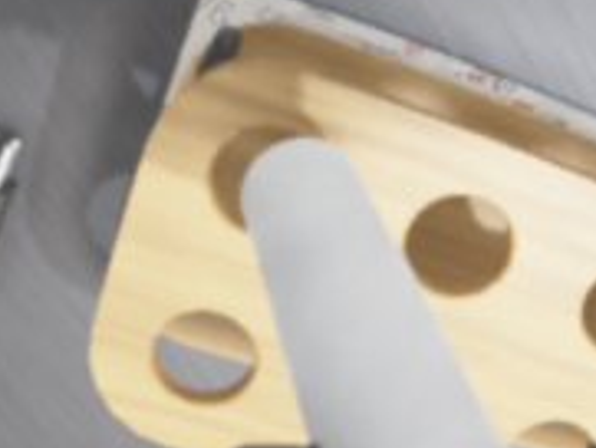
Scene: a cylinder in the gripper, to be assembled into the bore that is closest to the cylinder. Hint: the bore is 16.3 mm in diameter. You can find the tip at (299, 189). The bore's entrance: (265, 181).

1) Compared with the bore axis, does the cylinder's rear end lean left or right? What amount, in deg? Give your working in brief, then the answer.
Tip at (299, 189)
50 mm back along its center line: (384, 401)
If it were straight, that would be at (298, 358)
The difference has a component of 90.7 px right
At about 10.79 px/mm, that's 90.7 / 10.79 = 8.4 mm
Its rear end leans asin(8.4 / 50) = 10° that way, so its tip points left
Answer: 10° right

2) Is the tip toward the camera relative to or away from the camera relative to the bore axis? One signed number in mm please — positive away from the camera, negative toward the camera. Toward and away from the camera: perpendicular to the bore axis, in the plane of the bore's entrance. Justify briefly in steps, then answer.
Tip at (299, 189), bore at (265, 181)
Gap along the axis ≈ 8.6 mm
Pushed straight in, it lands at (299, 171)
Its miss has a component of 12.1 px toward the camera
Scale that way ≈ 6.69 px/mm
Offset = 12.1 / 6.69 = 1.8 mm
Answer: -1.8

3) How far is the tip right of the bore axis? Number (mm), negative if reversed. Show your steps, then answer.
Tip at (299, 189), bore at (265, 181)
Gap along the axis ≈ 8.6 mm
Pushed straight in, it lands at (299, 171)
Its miss has a component of 33.0 px right
Scale that way ≈ 7.05 px/mm
Offset = 33.0 / 7.05 = 4.7 mm
Answer: +4.7

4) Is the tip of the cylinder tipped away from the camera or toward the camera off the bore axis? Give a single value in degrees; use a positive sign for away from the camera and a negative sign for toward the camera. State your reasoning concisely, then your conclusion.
Tip at (299, 189)
50 mm back along its center line: (384, 401)
If it were straight, that would be at (298, 358)
The difference has a component of 44.4 px away from the camera
At about 9.57 px/mm, that's 44.4 / 9.57 = 4.6 mm
Its rear end leans asin(4.6 / 50) = 5° that way, so its tip points toward the camera
Answer: -5

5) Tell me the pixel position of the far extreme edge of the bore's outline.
(262, 235)

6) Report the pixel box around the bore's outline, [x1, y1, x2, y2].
[208, 126, 323, 235]

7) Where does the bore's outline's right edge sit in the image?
(322, 184)

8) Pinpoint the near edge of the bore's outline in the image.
(269, 126)

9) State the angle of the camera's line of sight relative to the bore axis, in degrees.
17

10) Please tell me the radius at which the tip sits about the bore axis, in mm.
5.0
